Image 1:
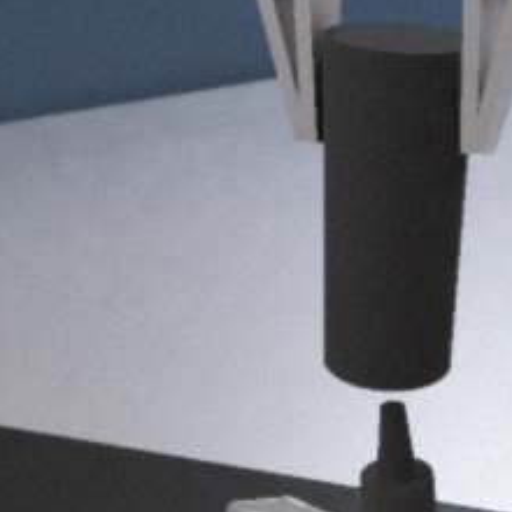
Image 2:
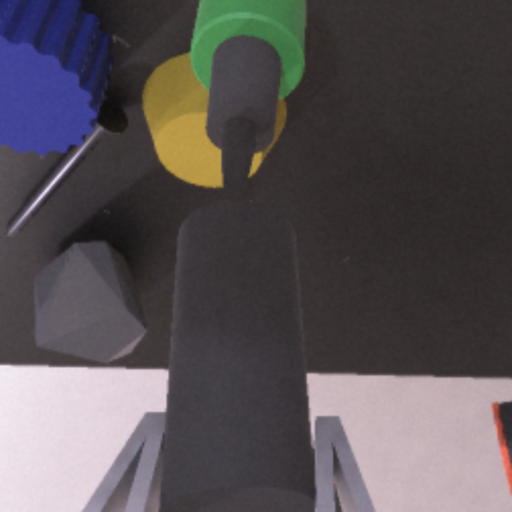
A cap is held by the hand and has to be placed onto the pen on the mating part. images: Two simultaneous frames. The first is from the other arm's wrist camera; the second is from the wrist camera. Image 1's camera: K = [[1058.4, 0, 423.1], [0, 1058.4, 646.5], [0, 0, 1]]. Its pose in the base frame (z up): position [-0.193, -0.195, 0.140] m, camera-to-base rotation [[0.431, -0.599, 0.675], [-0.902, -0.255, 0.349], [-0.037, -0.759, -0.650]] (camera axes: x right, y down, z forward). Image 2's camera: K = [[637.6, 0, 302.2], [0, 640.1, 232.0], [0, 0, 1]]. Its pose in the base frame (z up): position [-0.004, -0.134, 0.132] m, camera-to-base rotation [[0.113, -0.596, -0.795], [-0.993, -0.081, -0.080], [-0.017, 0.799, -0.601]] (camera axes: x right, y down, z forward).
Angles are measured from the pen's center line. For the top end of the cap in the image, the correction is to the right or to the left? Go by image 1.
left
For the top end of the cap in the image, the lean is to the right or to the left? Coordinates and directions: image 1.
right
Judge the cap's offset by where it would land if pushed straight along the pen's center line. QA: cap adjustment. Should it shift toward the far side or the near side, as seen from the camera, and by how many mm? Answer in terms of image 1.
Far side, 3.0 mm
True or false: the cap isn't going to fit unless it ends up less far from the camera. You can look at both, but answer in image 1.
False
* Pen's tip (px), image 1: (392, 406)
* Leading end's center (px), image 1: (387, 364)
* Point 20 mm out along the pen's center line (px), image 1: (383, 263)
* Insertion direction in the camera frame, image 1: [0.04, 0.76, 0.65]
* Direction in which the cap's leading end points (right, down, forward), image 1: [-0.06, 0.77, 0.64]
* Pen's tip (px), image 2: (234, 183)
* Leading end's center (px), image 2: (237, 237)
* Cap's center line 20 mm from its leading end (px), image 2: (237, 361)
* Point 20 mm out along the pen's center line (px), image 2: (221, 300)
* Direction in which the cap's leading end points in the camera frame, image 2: [-0.07, -0.77, 0.64]
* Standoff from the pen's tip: 7.7 mm
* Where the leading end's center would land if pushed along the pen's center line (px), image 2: (241, 196)
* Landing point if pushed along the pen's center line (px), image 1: (390, 416)
